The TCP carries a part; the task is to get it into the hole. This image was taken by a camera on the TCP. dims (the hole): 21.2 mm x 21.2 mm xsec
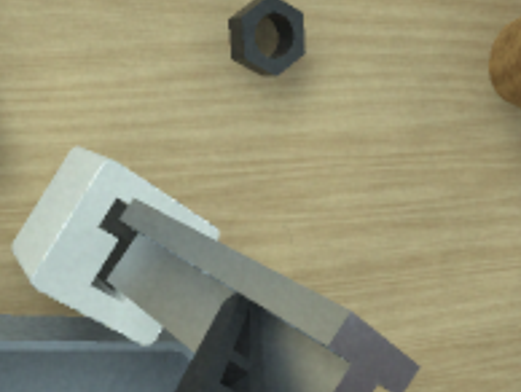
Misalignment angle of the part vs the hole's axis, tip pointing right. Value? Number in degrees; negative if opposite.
-7
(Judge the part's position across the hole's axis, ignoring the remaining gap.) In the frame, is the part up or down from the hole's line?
It's up from the line in the frame.
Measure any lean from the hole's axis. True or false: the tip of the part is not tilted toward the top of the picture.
False
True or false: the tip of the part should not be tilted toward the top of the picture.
True
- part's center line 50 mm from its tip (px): [255, 329]
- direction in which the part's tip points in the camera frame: [-0.52, -0.31, 0.79]
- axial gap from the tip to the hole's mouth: 11.1 mm
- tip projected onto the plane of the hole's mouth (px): [128, 244]
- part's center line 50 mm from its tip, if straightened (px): [224, 316]
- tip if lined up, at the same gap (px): [143, 267]
